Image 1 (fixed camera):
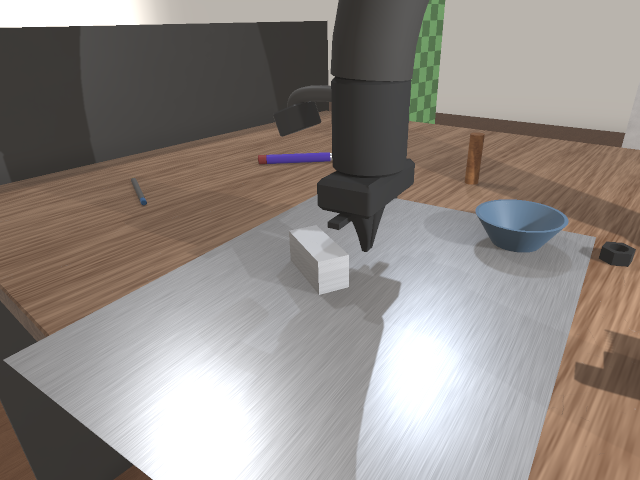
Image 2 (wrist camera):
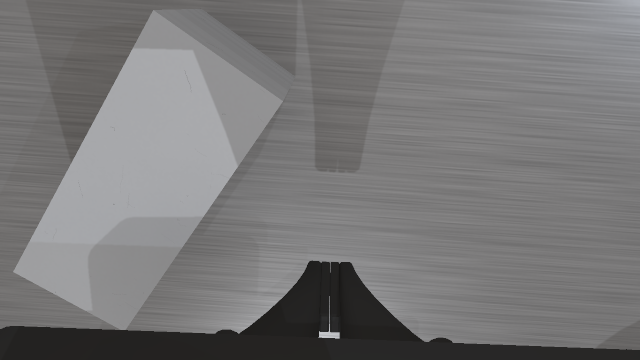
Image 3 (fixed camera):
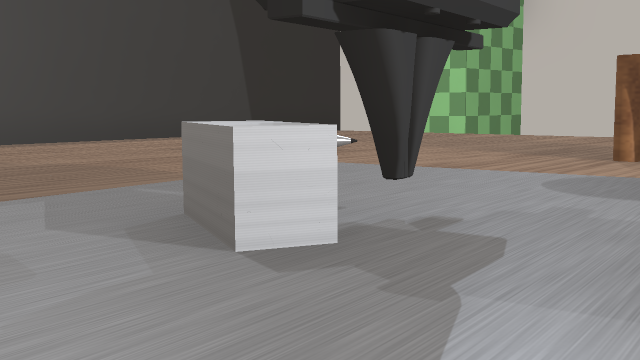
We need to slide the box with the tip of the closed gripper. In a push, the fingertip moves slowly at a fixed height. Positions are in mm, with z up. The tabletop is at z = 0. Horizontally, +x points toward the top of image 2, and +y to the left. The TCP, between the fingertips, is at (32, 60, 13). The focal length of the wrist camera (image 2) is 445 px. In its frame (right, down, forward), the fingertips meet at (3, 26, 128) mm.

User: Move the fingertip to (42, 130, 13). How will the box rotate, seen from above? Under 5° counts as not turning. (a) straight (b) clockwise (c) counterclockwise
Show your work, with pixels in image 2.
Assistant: The push goes from (330, 269) to (82, 236).
In image 2, it goes mostly left.
The center of mass is at (163, 168). Projected to the push's height, it's at (167, 163).
The push's line passes below the center of mass.
Pushing left, below the center of mass, turns it clockwise.
Answer: b

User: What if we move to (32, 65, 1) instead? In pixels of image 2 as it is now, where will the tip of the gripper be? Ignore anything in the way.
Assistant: (315, 247)

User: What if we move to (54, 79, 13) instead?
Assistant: (261, 200)

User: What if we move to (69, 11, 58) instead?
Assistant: (631, 232)
